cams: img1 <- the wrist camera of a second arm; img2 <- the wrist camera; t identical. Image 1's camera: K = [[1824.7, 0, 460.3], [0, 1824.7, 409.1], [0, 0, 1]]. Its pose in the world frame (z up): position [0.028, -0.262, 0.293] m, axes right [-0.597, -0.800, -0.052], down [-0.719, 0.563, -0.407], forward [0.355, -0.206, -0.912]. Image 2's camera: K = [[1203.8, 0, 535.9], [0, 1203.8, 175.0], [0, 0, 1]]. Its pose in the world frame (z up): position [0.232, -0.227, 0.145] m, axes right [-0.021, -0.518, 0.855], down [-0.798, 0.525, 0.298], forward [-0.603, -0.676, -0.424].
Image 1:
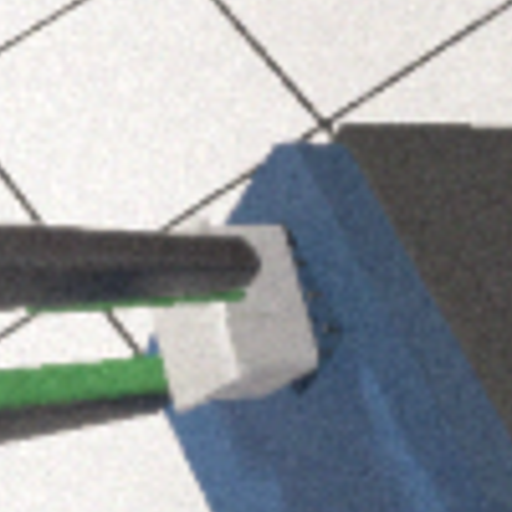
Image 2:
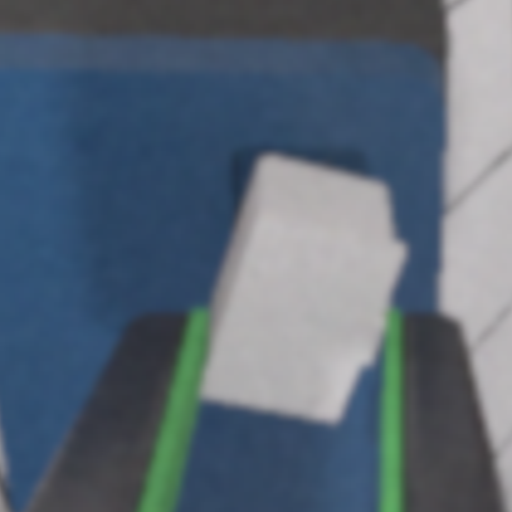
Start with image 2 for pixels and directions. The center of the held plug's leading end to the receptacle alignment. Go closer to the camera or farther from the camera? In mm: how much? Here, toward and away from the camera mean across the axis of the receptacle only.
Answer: closer, 0.1 mm

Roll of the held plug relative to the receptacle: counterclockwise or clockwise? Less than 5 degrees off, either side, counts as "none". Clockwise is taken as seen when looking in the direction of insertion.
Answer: clockwise

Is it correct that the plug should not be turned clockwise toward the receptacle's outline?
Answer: Yes

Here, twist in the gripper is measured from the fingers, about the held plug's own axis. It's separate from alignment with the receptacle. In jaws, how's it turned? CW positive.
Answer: +18°
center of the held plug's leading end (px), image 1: [271, 311]
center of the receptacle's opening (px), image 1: [290, 309]
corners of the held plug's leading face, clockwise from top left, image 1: [223, 260], [282, 221], [322, 364], [260, 398]
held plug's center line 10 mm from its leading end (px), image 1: [214, 314]
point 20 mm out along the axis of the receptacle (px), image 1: [171, 317]
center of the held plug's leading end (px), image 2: [299, 246]
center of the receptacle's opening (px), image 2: [301, 230]
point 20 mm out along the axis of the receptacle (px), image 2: [289, 333]
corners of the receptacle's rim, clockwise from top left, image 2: [230, 146], [367, 148], [366, 306], [239, 307]
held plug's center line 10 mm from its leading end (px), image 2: [299, 298]
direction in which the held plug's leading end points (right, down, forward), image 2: [-0.16, -0.50, 0.85]
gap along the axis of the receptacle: 3.4 mm
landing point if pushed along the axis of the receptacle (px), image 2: [301, 231]
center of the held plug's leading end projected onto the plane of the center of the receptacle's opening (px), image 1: [291, 309]

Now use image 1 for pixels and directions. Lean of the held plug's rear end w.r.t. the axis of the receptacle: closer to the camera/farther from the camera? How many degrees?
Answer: closer, 3 degrees

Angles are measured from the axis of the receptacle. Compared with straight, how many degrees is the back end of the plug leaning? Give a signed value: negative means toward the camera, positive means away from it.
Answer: -3°
